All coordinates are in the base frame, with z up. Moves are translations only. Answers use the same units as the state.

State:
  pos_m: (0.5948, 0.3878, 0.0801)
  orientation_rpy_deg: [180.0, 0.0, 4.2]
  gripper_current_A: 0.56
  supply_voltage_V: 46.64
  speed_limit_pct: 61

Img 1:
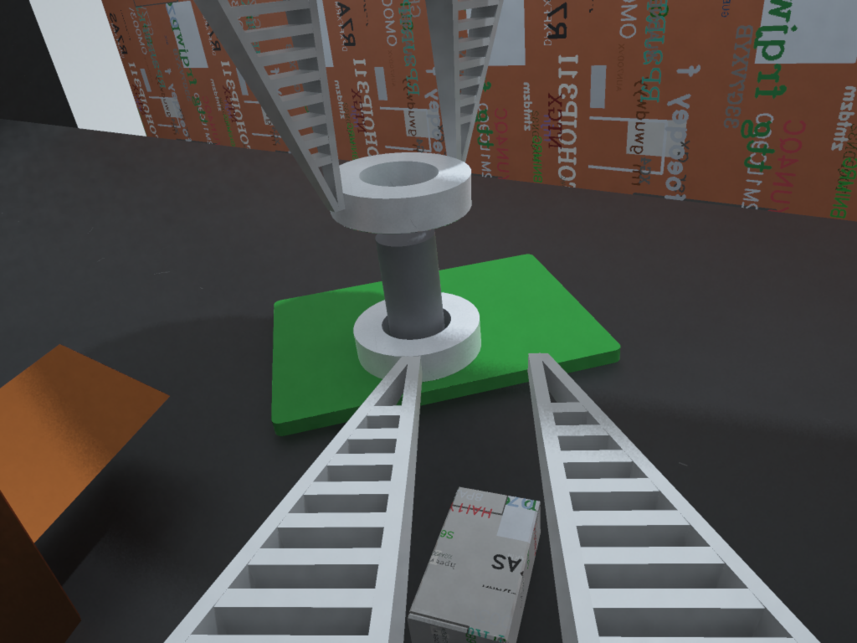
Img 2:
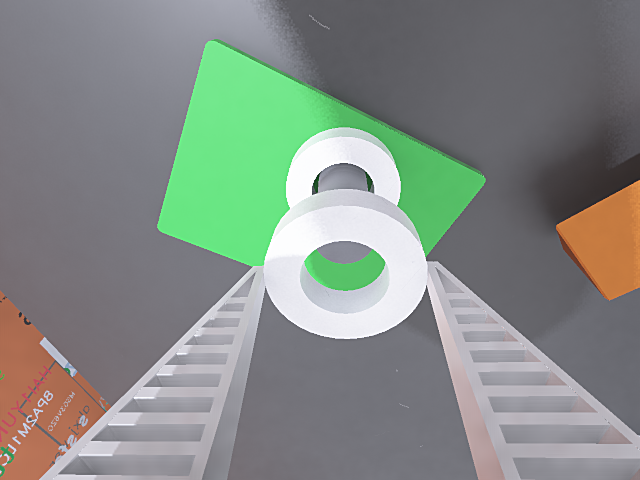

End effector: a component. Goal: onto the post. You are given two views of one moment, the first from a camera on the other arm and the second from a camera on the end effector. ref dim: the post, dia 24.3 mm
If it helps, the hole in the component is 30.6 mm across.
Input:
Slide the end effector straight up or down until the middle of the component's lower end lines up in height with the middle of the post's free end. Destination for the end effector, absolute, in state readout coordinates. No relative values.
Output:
(0.5948, 0.3878, 0.0681)
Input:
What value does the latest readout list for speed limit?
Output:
61%
